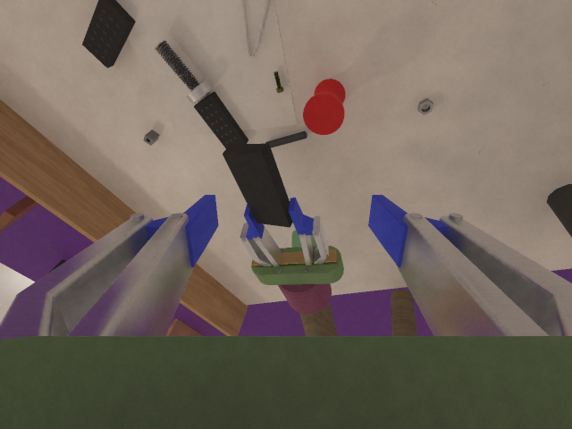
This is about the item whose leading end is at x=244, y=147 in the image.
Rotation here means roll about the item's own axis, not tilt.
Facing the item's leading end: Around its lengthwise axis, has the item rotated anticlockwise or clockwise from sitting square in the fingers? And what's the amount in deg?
15° clockwise

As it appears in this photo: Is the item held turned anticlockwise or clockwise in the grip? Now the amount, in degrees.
15° clockwise

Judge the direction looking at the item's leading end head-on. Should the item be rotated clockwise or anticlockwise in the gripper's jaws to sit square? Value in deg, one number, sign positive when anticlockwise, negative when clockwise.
15
